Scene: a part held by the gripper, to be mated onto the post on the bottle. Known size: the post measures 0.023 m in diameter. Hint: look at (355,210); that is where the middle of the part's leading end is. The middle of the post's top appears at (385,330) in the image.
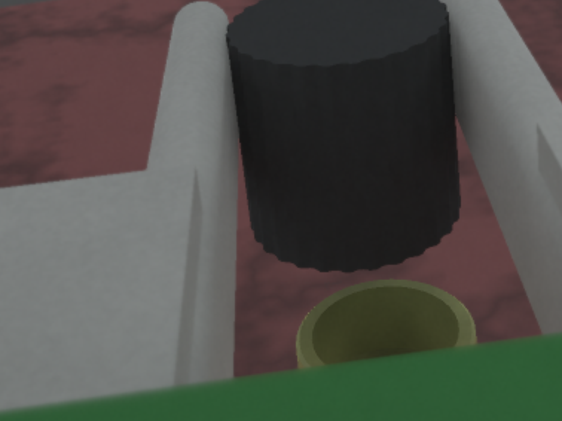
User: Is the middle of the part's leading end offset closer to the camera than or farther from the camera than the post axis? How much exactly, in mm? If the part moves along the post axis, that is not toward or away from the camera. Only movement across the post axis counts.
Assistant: 11.0 mm farther

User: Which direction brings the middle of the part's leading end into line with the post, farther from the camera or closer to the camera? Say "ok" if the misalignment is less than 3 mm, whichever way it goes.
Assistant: Closer

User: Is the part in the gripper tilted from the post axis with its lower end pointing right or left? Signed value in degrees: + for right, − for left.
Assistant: 1

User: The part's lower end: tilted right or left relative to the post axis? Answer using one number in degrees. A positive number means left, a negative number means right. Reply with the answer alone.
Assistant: -1
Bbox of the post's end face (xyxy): [299, 279, 471, 390]
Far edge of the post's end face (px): (380,279)
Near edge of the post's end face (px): (391,390)
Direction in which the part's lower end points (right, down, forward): [0.08, 0.95, 0.31]
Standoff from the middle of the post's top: 11.1 mm
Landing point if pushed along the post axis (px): (362,281)
